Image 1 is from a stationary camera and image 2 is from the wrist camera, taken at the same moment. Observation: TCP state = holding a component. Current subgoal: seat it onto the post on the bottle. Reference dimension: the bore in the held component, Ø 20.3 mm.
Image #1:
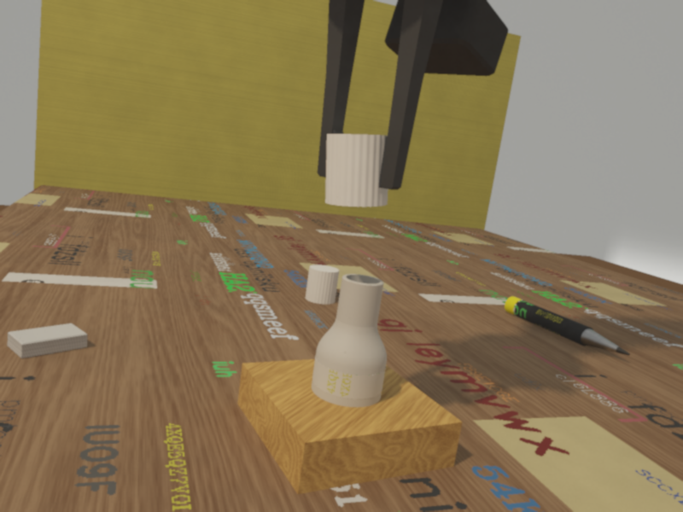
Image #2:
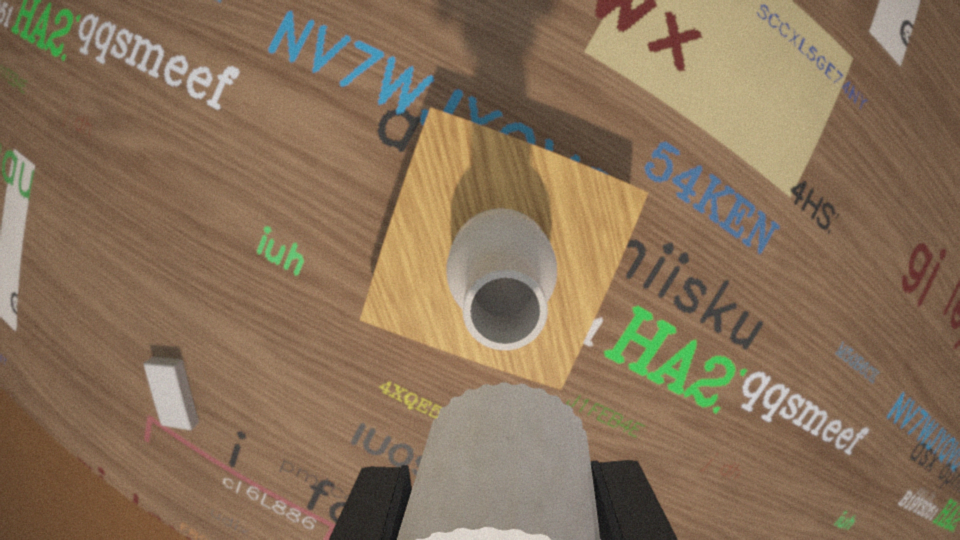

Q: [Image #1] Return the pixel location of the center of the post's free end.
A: [363, 279]
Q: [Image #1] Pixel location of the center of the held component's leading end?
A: [356, 203]
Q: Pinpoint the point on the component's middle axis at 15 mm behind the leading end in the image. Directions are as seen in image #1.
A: [357, 167]
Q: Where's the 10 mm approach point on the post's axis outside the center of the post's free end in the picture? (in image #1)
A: [366, 257]
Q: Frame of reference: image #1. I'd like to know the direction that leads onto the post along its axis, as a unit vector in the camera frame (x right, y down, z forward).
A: [-0.14, 0.97, 0.18]
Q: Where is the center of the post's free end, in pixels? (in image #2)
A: [505, 311]
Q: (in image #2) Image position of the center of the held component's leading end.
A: [507, 448]
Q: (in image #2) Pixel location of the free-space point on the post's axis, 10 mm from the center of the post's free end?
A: [506, 327]
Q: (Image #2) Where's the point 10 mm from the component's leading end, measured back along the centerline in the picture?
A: [504, 490]
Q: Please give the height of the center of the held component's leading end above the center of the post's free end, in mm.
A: 34 mm
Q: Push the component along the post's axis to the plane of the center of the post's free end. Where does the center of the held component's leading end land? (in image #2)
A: [503, 361]
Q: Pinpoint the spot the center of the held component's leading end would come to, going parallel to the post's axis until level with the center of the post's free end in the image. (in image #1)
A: [344, 281]
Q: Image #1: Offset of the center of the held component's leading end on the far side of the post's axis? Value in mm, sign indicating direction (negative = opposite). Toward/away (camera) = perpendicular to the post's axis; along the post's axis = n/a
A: -9
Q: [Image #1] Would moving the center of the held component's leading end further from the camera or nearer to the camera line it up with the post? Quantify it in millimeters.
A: further, 9 mm
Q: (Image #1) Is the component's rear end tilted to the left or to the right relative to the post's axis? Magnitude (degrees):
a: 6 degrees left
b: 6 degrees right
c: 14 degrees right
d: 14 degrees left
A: a
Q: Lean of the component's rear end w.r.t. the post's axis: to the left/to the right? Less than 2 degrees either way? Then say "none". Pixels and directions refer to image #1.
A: left
